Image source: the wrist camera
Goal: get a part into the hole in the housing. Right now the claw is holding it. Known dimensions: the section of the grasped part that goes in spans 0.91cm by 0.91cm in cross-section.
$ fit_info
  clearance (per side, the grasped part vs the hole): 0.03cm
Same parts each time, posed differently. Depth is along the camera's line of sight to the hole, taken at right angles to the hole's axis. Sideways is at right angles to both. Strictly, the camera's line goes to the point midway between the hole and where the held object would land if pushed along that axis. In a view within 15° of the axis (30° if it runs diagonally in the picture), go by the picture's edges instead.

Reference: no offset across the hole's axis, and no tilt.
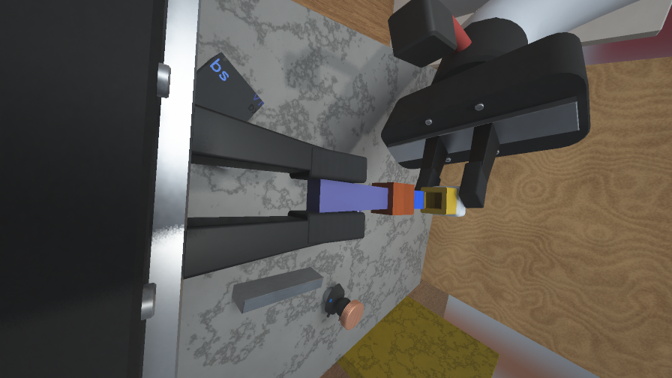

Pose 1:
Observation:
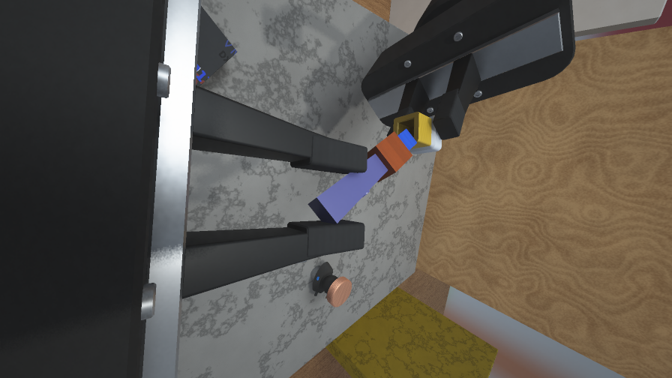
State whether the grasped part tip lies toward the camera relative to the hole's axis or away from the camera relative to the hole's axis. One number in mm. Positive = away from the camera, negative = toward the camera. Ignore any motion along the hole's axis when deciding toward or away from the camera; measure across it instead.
-5.4
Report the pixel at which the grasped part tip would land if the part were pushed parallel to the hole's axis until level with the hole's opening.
[409, 141]
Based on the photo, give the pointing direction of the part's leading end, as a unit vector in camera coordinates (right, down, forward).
[0.63, -0.52, 0.57]

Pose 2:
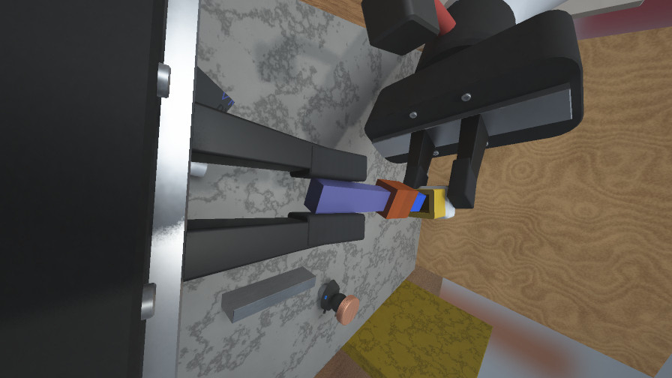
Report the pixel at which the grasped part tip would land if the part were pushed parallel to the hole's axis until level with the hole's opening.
[419, 199]
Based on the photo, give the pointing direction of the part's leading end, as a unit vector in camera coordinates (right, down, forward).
[0.78, 0.05, 0.63]

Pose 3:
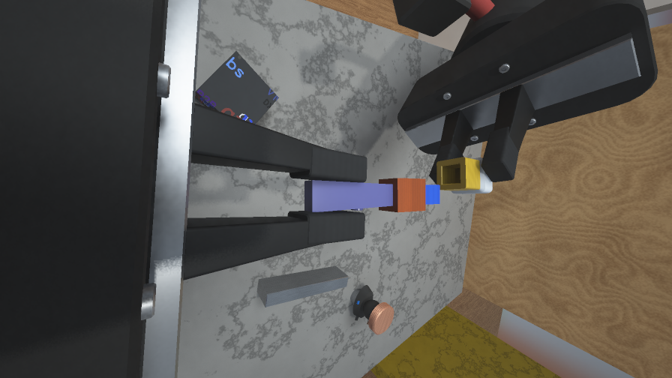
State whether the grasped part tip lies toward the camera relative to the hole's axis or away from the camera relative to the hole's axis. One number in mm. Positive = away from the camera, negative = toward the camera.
+0.8
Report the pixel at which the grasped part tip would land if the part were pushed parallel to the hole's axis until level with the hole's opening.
[446, 195]
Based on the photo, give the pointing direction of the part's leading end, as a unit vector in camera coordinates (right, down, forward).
[0.89, 0.00, 0.46]

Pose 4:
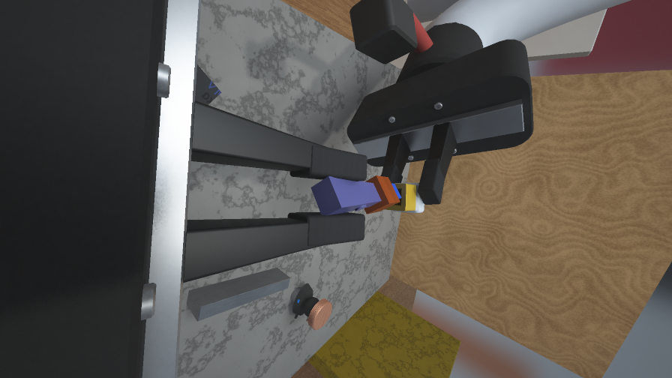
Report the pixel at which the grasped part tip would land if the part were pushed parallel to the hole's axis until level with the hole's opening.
[393, 194]
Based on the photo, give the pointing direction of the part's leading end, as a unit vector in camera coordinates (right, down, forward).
[0.54, 0.00, 0.84]

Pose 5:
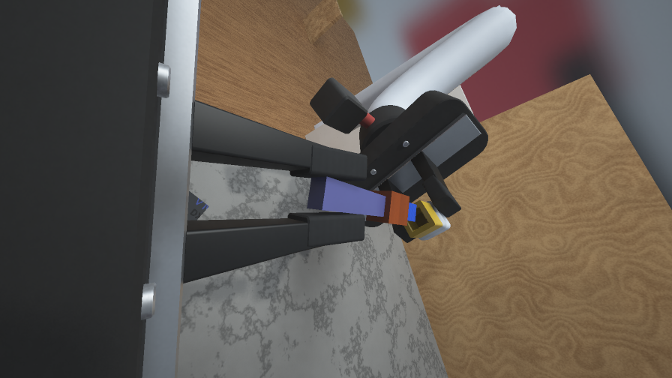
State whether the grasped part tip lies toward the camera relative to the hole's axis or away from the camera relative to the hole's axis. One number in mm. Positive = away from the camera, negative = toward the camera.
+2.5
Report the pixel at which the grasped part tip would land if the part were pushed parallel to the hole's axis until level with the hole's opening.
[411, 213]
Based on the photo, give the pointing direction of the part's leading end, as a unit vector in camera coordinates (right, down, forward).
[0.71, 0.18, 0.69]

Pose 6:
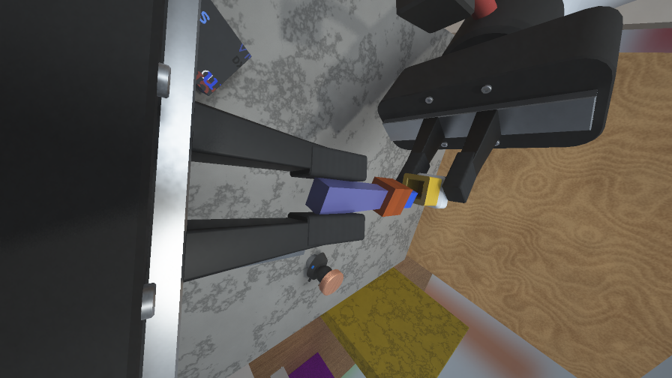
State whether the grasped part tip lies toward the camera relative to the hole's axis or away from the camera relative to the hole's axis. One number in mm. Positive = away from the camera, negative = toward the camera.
+2.5
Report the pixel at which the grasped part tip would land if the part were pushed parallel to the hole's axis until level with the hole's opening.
[409, 196]
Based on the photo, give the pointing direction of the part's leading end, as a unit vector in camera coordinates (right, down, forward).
[0.70, 0.03, 0.71]

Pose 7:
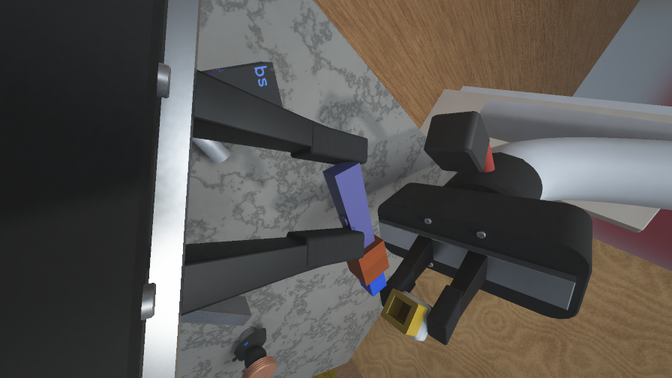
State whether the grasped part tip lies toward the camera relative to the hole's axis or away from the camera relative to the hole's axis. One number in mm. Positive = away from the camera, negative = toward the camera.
+7.1
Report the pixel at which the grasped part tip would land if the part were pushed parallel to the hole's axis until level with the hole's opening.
[389, 292]
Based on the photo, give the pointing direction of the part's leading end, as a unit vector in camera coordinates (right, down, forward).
[0.26, 0.85, 0.45]
